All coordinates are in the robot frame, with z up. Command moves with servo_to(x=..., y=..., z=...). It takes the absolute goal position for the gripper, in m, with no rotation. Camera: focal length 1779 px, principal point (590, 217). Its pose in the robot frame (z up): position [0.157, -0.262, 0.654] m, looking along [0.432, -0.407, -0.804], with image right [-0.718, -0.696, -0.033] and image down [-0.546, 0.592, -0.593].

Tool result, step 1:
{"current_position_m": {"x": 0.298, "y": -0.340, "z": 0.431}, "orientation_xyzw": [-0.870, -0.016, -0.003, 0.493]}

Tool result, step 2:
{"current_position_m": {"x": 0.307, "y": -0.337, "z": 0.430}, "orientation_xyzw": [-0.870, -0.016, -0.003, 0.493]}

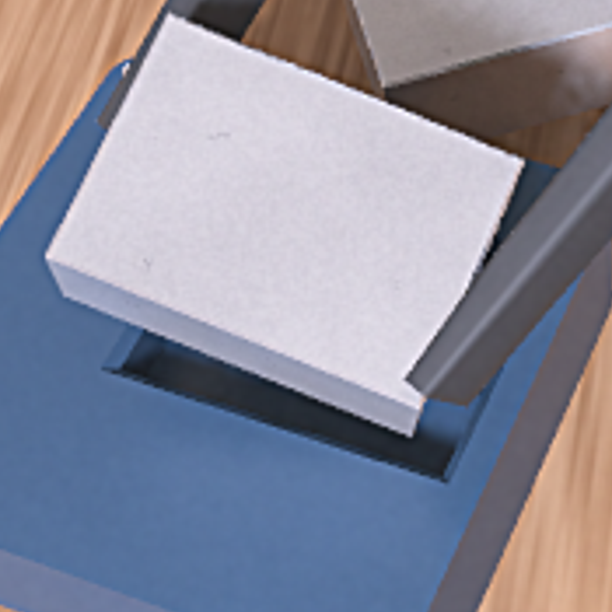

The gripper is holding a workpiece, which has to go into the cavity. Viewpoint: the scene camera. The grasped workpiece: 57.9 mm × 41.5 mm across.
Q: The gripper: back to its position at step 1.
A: servo_to(x=0.298, y=-0.340, z=0.431)

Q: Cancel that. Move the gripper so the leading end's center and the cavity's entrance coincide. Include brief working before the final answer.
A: Now at {"x": 0.307, "y": -0.337, "z": 0.430}
Move by {"x": -0.003, "y": -0.002, "z": -0.017}
x: 0.307 - 0.003 = 0.304
y: -0.337 - 0.002 = -0.339
z: 0.430 - 0.017 = 0.413
=> servo_to(x=0.304, y=-0.339, z=0.413)
